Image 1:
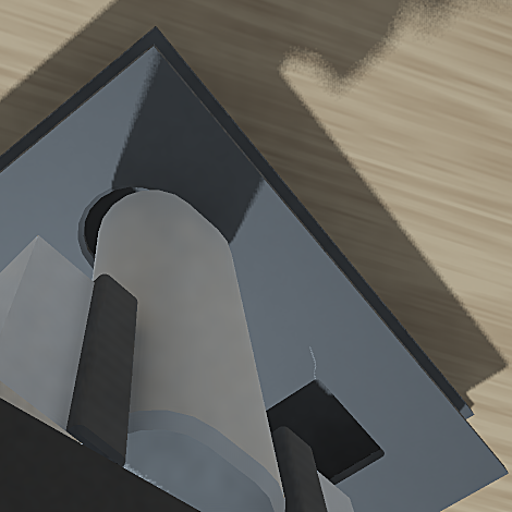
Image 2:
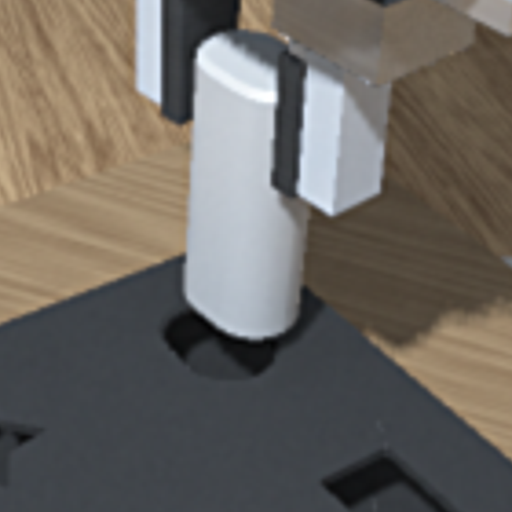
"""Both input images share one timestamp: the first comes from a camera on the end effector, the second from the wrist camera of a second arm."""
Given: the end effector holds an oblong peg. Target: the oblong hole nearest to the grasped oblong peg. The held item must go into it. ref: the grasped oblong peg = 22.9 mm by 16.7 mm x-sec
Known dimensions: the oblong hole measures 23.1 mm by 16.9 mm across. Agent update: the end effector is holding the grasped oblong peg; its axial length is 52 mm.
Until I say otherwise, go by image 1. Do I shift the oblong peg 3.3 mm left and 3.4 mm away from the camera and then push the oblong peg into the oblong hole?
Not yet. Roll the oblong peg 6° clockwise, as seen from its rear end. Then make that move, and push it straight in.
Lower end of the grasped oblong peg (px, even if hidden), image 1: (165, 247)
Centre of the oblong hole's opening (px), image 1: (145, 248)
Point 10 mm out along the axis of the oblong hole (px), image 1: (143, 277)
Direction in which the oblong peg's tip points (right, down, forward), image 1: [-0.01, -0.39, 0.92]
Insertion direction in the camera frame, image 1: [0.02, -0.36, 0.93]
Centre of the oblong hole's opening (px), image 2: (219, 338)
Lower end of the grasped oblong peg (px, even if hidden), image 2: (240, 303)
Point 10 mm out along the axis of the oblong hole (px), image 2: (220, 295)
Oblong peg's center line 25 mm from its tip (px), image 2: (249, 193)
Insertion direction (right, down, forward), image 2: [-0.05, 0.82, 0.57]
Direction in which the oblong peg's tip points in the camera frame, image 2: [-0.08, 0.80, 0.60]
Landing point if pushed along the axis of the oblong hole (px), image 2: (239, 328)
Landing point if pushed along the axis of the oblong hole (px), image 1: (165, 231)
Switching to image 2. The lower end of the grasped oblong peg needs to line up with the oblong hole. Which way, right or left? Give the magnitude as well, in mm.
3.6 mm left
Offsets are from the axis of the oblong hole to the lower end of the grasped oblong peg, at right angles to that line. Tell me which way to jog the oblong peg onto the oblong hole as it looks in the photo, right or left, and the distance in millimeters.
Left, 3.6 millimeters
